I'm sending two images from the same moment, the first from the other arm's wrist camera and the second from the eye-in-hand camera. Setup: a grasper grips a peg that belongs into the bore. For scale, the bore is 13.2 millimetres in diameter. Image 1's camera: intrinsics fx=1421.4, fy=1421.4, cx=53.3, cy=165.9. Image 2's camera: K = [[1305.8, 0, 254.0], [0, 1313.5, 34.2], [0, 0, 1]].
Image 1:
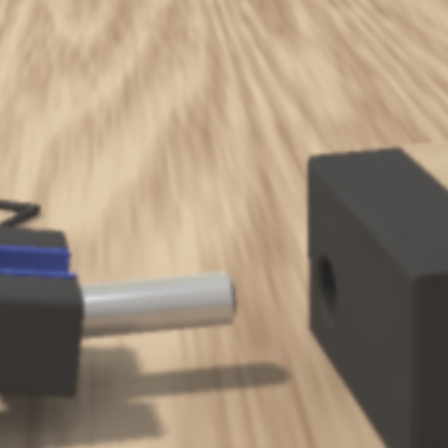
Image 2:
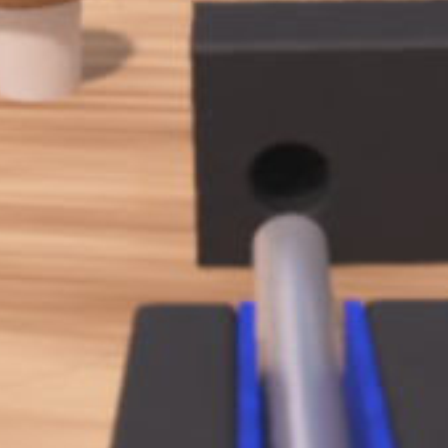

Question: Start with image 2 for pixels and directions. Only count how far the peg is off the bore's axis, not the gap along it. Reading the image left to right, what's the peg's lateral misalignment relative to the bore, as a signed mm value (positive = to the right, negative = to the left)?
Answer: -1 mm
